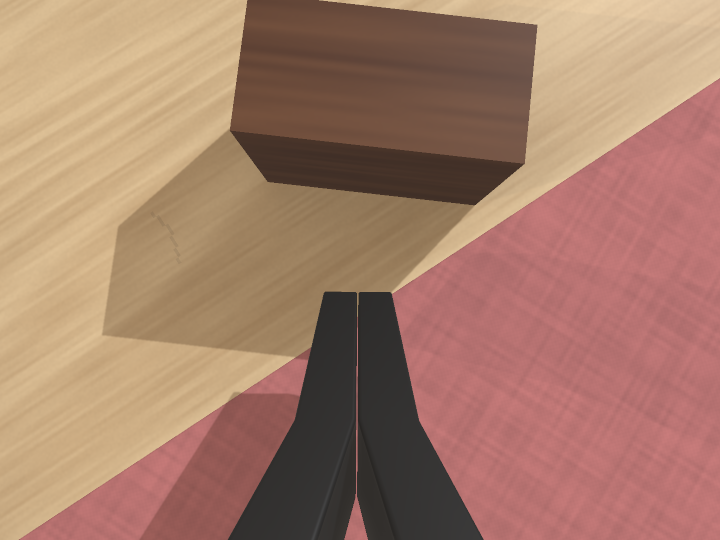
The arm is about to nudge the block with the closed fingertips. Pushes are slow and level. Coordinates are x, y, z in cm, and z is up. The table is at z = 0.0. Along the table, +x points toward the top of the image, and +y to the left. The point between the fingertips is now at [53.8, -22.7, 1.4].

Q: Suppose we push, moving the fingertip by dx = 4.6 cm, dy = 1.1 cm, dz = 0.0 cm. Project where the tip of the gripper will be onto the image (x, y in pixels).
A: [296, 84]

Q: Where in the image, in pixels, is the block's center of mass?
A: [380, 116]

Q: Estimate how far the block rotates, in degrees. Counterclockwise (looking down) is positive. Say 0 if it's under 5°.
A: -45

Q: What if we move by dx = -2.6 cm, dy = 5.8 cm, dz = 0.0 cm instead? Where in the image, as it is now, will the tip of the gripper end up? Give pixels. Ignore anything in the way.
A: [25, 477]

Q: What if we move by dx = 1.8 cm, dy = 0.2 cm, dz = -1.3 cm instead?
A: [349, 242]

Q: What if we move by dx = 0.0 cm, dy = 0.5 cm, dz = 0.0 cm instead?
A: [330, 331]
